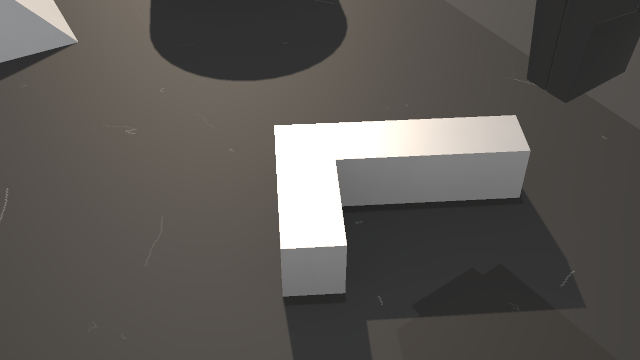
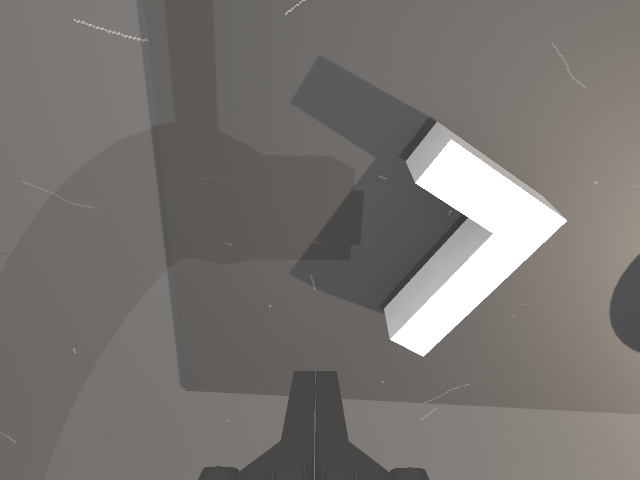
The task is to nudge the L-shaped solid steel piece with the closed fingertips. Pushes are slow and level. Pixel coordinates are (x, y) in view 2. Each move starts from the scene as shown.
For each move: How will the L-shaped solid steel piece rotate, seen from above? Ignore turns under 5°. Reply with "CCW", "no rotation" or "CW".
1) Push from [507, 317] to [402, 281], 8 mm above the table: CW
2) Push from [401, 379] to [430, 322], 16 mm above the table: no rotation
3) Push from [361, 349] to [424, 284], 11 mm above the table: no rotation
